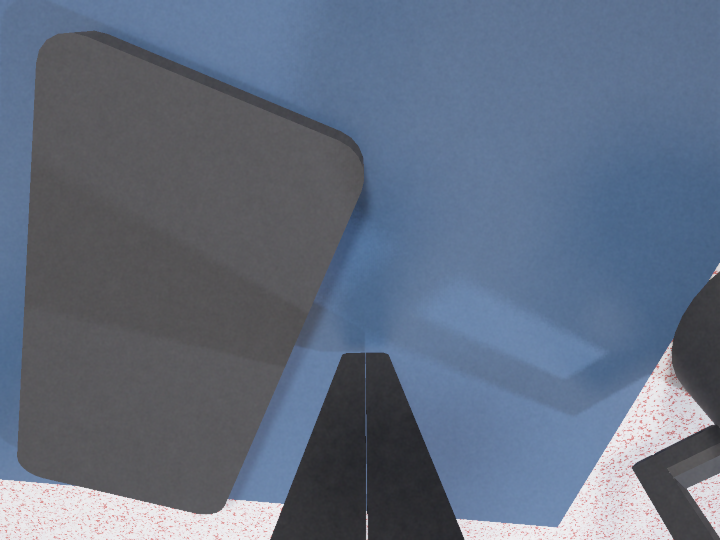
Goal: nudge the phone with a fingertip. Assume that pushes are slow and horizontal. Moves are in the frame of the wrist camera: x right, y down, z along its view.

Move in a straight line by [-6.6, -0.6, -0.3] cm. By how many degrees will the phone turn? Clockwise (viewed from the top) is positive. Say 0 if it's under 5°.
0

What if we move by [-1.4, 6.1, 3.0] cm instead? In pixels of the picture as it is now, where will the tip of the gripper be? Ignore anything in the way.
[328, 504]

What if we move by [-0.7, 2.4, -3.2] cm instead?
[338, 483]

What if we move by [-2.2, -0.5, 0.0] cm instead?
[294, 346]
